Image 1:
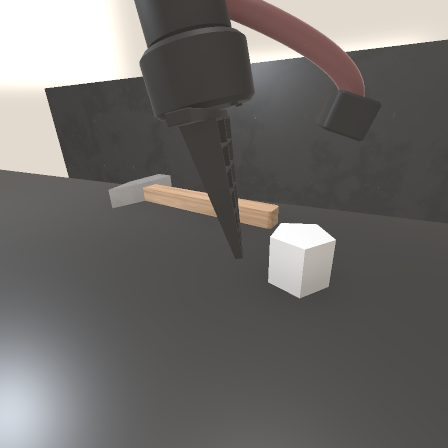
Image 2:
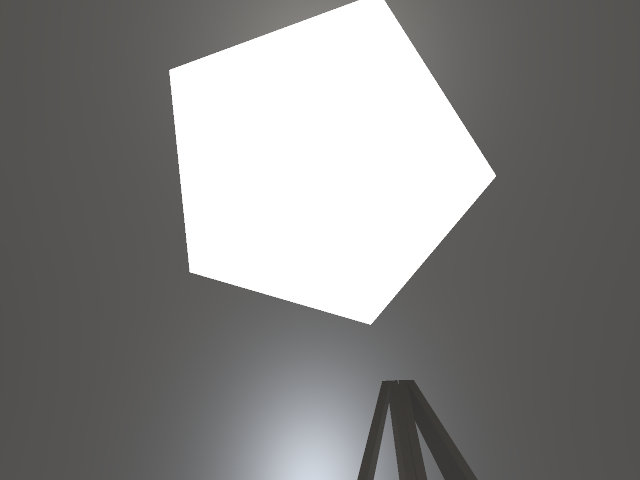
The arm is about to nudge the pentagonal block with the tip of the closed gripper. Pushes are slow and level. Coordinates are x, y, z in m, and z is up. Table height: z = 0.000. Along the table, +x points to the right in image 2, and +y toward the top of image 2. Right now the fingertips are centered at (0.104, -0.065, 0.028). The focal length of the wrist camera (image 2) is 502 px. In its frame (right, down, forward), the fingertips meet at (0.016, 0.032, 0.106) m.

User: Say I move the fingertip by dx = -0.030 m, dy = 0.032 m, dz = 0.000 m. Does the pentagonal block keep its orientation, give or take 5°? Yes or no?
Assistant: No
